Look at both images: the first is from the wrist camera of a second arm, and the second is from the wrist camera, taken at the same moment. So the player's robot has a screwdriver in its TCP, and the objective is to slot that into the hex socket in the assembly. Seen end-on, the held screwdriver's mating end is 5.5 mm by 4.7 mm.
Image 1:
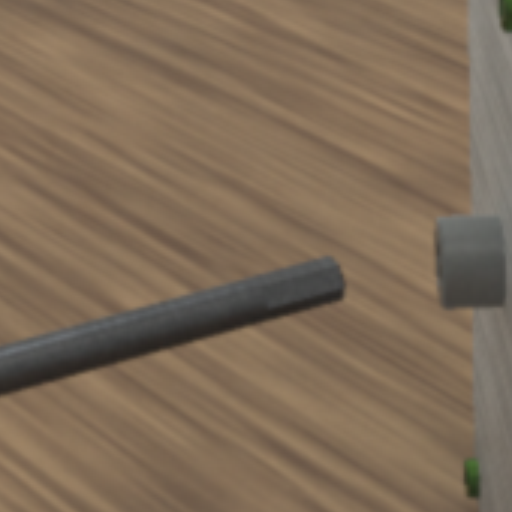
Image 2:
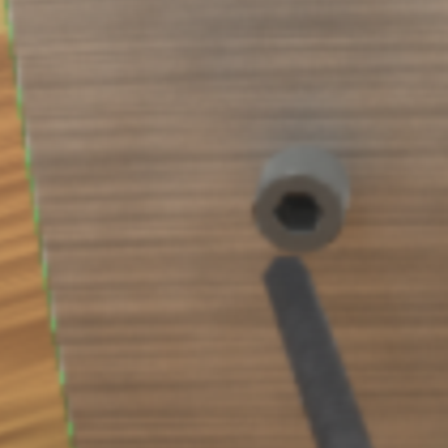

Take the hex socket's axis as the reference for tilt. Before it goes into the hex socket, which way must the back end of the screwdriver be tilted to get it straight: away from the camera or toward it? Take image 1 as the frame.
The back end must be tilted 12° away from the camera.
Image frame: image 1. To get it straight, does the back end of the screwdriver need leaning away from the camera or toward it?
Away from the camera
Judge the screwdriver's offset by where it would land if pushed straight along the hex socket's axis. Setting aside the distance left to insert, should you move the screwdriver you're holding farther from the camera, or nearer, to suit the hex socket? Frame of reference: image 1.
Nearer
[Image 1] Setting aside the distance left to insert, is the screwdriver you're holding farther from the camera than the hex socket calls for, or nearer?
Farther
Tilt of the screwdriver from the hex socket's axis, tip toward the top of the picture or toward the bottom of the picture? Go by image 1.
Up
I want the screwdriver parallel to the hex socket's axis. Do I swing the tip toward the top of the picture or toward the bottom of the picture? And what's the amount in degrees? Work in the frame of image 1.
Down, 13°
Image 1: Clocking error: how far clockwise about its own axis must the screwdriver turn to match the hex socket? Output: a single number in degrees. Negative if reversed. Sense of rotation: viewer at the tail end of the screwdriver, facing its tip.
-6
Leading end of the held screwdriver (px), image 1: (338, 277)
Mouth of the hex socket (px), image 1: (438, 263)
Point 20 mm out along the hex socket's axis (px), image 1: (270, 268)
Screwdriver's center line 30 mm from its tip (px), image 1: (97, 344)
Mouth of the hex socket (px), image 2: (298, 214)
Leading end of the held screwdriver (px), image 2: (285, 272)
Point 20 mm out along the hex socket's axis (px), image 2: (279, 294)
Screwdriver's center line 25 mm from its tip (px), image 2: (330, 407)
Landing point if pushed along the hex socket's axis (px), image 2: (296, 225)
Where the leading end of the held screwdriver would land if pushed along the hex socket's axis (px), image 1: (438, 273)
